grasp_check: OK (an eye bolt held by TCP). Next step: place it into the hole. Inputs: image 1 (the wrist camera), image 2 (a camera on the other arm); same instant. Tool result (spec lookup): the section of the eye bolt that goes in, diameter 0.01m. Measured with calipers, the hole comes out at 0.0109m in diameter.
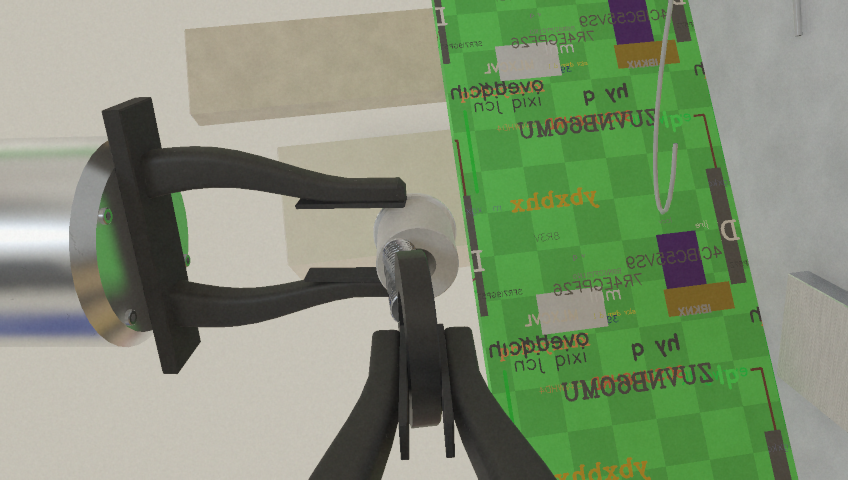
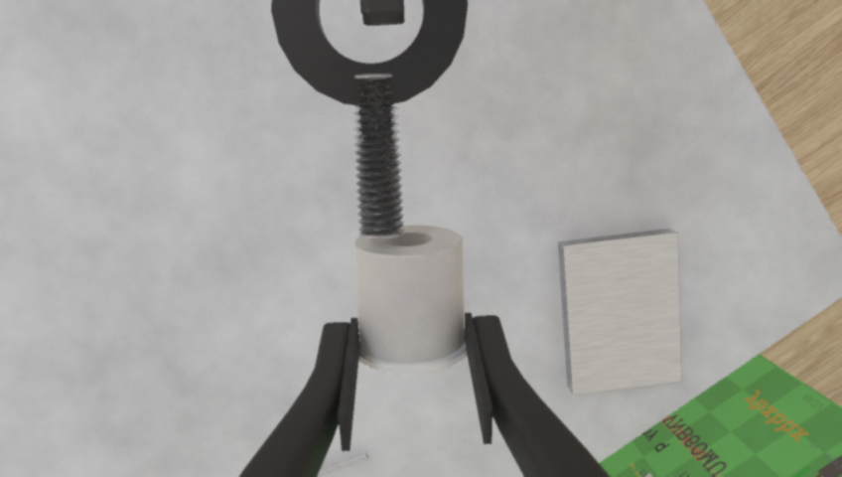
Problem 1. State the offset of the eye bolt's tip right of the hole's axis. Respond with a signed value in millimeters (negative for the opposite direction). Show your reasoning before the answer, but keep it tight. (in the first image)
Tip at (399, 252), hole at (417, 265)
Gap along the axis ≈ 2.7 mm
Pushed straight in, it lands at (399, 249)
Its miss has a component of 17.7 px left
Scale that way ≈ 3.43 px/mm
Offset = 17.7 / 3.43 = 5.2 mm
=> -5.2
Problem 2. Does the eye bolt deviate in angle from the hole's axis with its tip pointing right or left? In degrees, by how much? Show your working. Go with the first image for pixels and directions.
Tip at (399, 252)
50 mm back along its center line: (418, 347)
If it were straight, that would be at (401, 348)
The difference has a component of 17.3 px right
At about 4.68 px/mm, that's 17.3 / 4.68 = 3.7 mm
Its rear end leans asin(3.7 / 50) = 4° that way, so its tip points left
=> Left, 4°
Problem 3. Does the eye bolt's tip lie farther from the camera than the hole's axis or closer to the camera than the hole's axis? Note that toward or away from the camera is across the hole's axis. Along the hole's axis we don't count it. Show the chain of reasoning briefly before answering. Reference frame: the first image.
The first image: tip at (399, 252), hole at (417, 265)
The second image: tip at (381, 235), hole at (407, 239)
Let g be the gap along the axis, d the offset away from the first image's camera, and s the offset to the right in the first image
s ≈ -5.2 mm
In the first image it looks -4.0 mm out along the axis: 0.43 g + 0.9 d + 0.03 s = -4.0
In the second image it looks 1.1 mm out along the axis: 0.96 g + 0.28 s = 1.1
Solving: g = 2.7 mm, d = -5.5 mm
=> Closer
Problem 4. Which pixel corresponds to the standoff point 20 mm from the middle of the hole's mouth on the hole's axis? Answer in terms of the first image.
(420, 297)
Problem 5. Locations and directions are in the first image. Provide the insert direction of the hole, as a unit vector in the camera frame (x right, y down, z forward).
[-0.04, -0.39, 0.92]
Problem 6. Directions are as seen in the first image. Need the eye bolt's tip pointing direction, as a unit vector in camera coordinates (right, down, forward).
[-0.12, -0.38, 0.92]
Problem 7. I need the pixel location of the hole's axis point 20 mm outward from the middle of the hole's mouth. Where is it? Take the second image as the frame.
(404, 149)
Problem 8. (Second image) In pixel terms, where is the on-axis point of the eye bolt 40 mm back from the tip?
(372, 39)
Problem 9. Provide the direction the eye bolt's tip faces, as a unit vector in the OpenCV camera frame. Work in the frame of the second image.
[0.04, 0.98, 0.21]
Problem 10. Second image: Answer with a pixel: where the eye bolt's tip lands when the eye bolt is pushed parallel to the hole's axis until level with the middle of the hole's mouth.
(382, 247)
